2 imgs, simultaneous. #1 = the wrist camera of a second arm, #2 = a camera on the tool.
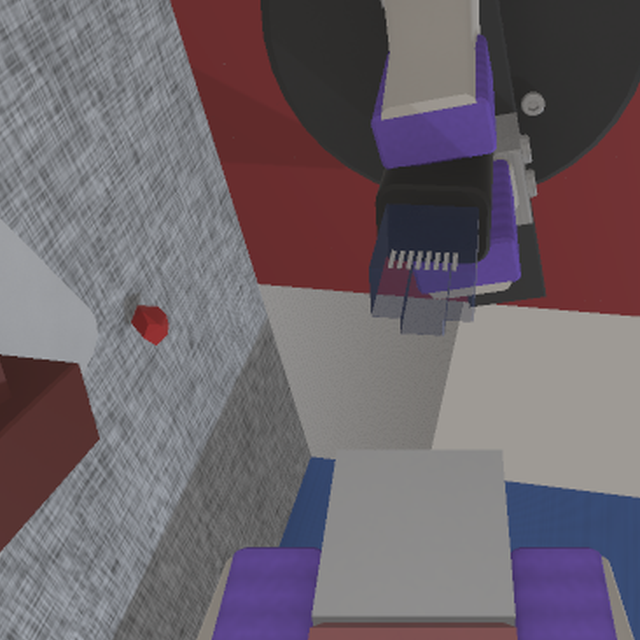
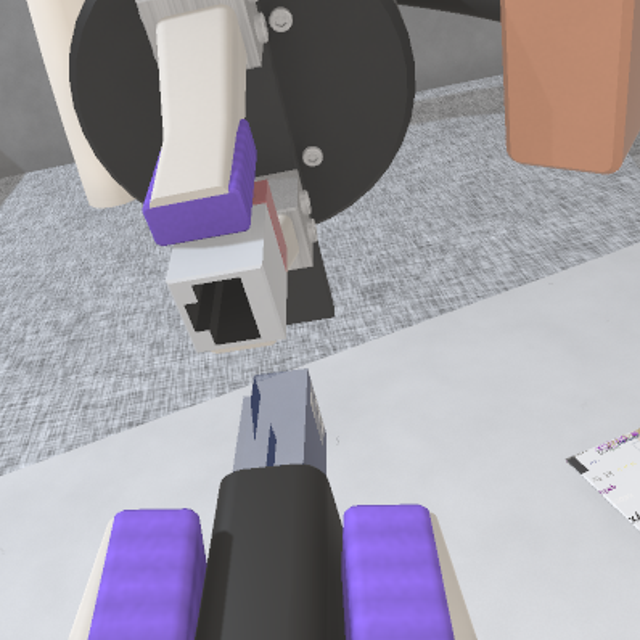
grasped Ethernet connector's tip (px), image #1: [421, 296]
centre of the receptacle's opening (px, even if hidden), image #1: [421, 497]
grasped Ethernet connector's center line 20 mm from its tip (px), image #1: [436, 208]
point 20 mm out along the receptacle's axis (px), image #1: [425, 356]
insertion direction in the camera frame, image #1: [0.00, 0.56, -0.83]
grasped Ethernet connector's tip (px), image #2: [291, 404]
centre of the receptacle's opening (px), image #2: [227, 312]
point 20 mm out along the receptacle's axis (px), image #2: [214, 420]
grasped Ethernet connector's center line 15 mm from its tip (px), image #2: [284, 508]
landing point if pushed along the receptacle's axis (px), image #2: [291, 303]
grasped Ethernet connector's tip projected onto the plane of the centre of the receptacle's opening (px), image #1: [416, 427]
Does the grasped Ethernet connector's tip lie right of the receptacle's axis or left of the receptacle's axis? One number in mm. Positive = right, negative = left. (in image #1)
-0.7
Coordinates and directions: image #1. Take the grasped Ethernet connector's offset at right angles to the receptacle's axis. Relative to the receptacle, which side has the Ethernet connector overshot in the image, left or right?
Left
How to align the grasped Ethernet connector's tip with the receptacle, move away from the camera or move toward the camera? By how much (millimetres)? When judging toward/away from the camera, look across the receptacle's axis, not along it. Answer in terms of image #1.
away, 9.7 mm
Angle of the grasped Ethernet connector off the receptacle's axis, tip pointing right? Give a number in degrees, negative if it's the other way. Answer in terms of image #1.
-4
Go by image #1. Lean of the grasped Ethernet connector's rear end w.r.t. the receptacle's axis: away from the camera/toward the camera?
away
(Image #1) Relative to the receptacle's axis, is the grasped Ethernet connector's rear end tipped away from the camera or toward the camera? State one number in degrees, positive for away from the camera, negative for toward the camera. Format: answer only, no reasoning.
2
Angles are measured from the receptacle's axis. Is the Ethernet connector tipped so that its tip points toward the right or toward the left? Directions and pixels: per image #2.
Its tip points toward the right.
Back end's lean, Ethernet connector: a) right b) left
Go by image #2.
b
